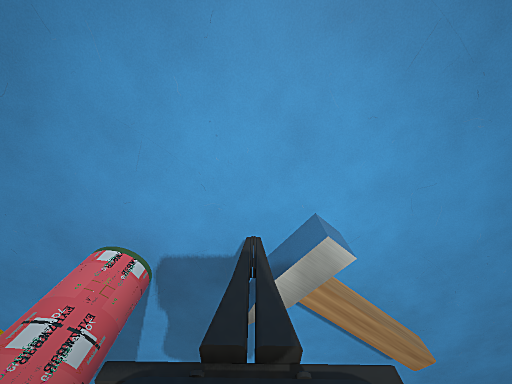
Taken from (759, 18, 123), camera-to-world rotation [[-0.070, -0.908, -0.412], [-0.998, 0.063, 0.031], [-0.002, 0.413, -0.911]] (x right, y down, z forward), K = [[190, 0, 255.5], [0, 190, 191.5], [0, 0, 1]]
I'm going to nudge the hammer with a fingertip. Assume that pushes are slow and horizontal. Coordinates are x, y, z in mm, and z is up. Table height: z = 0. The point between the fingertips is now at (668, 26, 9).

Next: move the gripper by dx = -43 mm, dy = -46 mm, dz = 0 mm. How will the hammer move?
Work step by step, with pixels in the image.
The push goes from (253, 240) to (312, 279).
In the image, it goes mostly right.
The center of mass is at (299, 275). Projected to the push's height, it's at (298, 270).
The push's line passes through the center of mass.
Pushing right, through the center of mass, slides it with almost no turn.
Answer: It slides along with almost no turn.
